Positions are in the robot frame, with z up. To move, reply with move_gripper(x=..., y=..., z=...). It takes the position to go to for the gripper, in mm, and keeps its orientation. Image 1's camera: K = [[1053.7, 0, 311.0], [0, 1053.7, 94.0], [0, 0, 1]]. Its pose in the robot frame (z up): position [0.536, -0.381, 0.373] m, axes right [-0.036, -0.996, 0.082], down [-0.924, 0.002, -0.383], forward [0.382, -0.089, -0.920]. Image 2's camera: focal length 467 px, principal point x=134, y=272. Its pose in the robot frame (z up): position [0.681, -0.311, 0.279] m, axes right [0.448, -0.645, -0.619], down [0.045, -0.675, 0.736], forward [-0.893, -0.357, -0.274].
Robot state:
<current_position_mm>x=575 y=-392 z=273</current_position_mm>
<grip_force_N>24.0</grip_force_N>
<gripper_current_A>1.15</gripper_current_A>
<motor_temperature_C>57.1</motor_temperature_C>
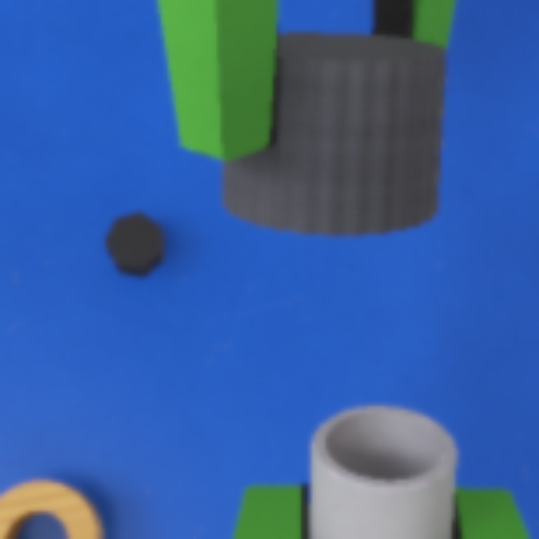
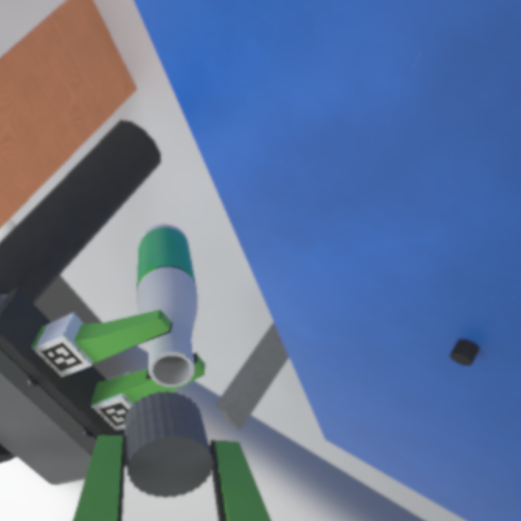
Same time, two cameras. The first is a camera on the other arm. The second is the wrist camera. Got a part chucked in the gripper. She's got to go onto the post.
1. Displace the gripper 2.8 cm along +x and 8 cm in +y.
move_gripper(x=603, y=-312, z=273)
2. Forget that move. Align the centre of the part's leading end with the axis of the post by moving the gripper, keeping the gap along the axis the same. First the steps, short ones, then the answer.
Now at x=575 y=-392 z=273
Move by x=0 y=-7 z=0
x: 575 + 0 = 575
y: -392 - 7 = -399
z: 273 + 0 = 273
Final answer: move_gripper(x=575, y=-399, z=273)
